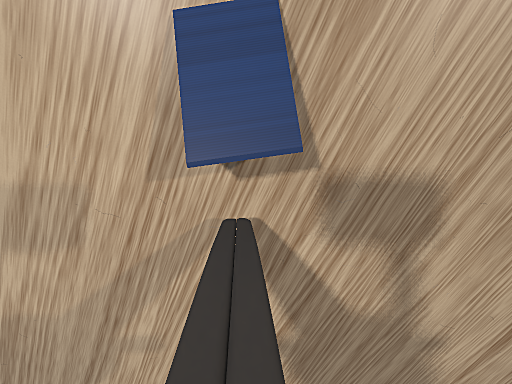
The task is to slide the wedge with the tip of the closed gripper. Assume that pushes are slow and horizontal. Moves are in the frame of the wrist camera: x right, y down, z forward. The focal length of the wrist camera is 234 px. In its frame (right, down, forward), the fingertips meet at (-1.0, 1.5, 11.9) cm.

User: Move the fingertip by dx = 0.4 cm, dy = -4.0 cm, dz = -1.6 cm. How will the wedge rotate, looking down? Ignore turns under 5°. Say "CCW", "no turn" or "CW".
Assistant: no turn
